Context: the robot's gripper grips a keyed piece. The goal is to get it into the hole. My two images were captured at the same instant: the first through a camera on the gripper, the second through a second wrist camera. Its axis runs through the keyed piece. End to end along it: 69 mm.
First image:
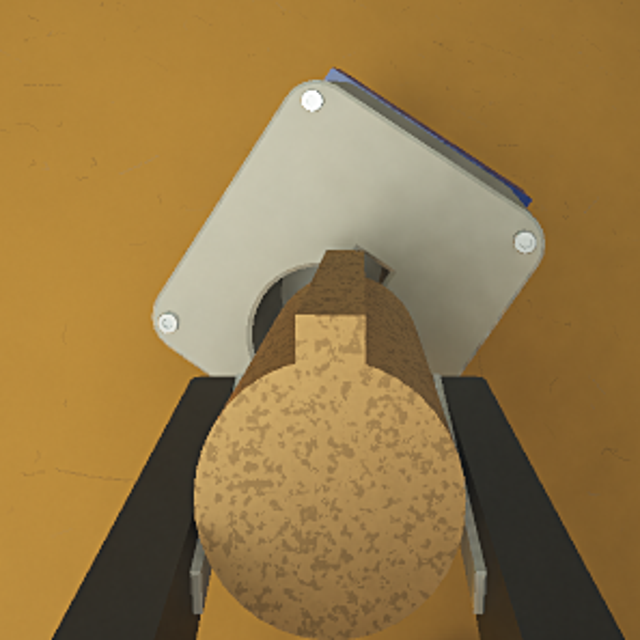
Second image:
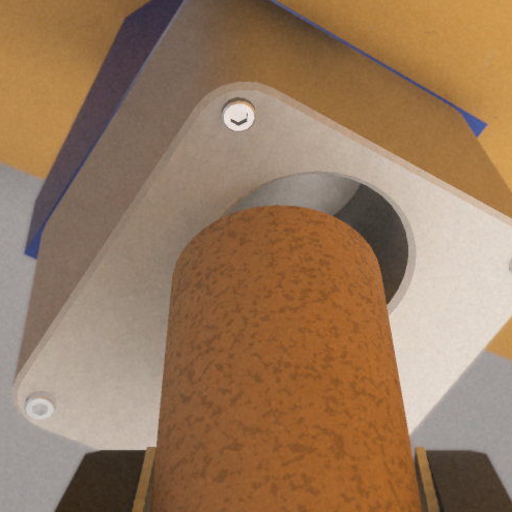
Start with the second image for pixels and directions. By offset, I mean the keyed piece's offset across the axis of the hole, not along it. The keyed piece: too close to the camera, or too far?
Too close
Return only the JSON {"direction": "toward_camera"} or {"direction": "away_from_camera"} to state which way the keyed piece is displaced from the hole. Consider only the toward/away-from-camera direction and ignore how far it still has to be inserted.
{"direction": "toward_camera"}
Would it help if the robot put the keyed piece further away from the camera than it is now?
Yes
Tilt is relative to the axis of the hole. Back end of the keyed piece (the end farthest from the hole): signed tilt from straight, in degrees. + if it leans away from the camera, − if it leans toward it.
5.8°
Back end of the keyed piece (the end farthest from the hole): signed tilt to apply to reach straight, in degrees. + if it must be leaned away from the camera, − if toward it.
-5.8°
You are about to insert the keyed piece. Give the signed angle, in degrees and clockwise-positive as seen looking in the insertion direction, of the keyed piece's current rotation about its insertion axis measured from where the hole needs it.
-33.4°
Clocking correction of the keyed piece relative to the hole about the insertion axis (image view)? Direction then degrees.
CW 33.4 deg
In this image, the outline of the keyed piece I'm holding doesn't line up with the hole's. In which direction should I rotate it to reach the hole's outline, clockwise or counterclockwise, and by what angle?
Clockwise, 33.4°.
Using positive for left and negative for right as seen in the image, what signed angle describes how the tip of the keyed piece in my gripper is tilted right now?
-5.9°
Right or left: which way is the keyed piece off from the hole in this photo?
It's off to the left.
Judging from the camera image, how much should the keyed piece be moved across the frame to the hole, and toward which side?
5.5 mm toward the right
